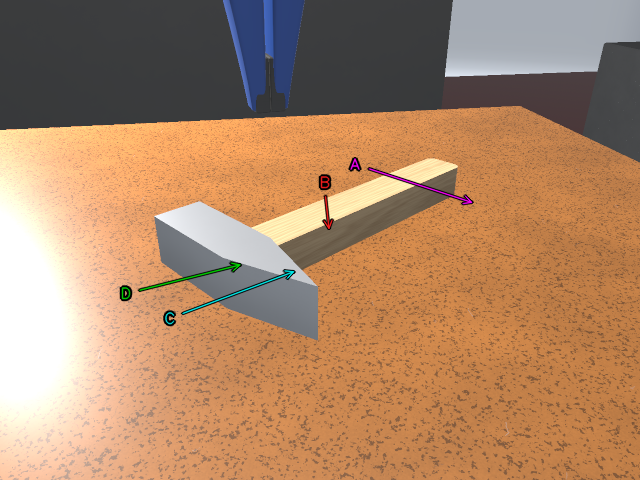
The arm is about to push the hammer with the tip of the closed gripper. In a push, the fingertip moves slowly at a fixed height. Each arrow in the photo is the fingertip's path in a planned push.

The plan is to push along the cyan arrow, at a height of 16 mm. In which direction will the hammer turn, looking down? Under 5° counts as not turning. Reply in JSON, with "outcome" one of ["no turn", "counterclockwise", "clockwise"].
{"outcome": "counterclockwise"}

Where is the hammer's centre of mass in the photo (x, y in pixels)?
(242, 254)
